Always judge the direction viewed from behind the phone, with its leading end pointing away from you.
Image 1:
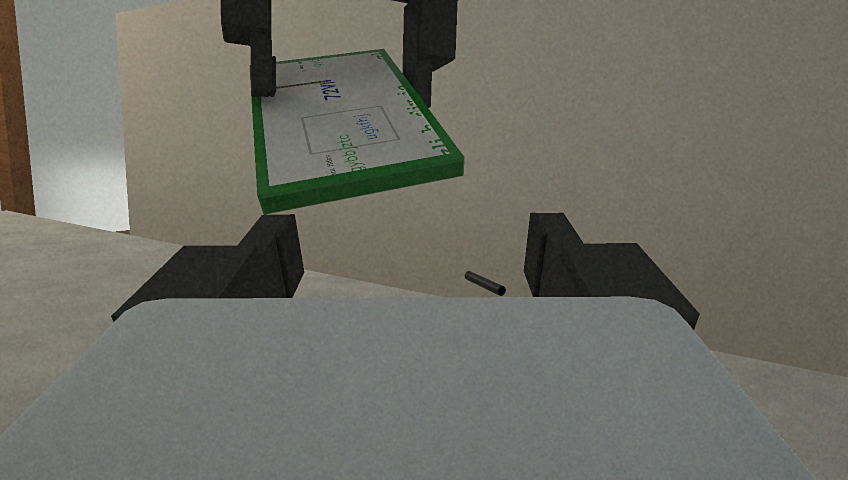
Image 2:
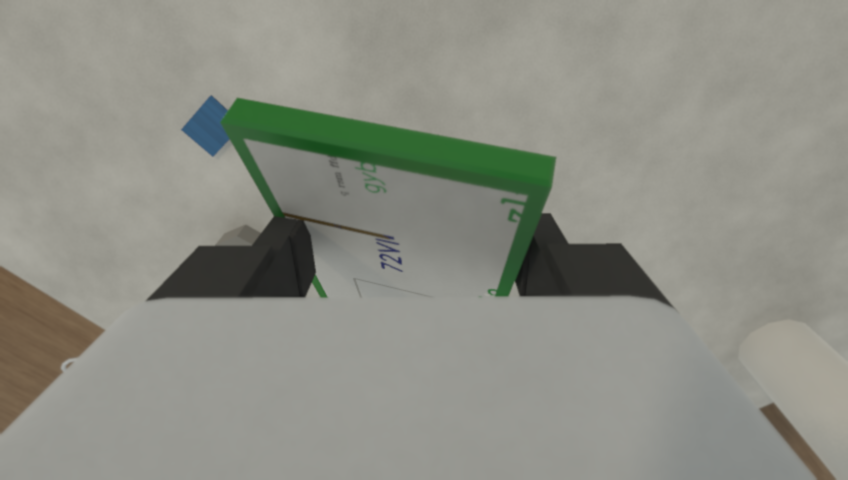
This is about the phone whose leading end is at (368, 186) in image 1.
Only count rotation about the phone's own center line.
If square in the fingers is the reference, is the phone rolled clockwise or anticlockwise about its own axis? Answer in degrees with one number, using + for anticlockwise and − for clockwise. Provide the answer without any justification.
-15
